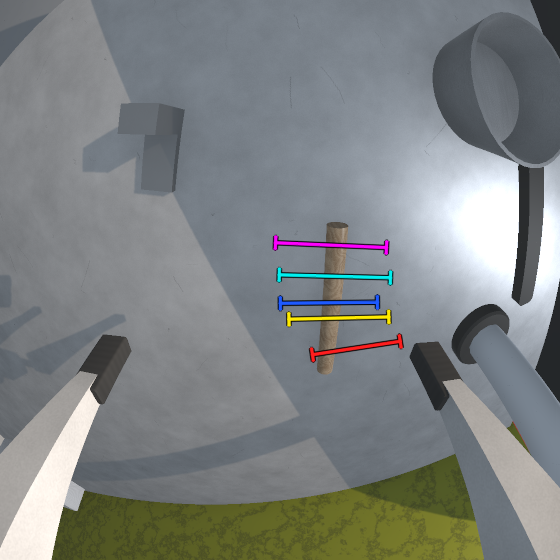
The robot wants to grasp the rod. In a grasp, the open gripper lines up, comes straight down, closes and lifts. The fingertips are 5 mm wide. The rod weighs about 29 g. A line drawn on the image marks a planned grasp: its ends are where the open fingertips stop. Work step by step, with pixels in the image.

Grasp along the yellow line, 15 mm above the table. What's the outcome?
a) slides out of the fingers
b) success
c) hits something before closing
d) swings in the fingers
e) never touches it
Open fingertips: (288, 319) and (388, 316)
Way in: clear.
The fingers overlap it by 4 mm from their tips.
They meet a corner or a slope.
That's too steep for friction to hold.
Answer: a
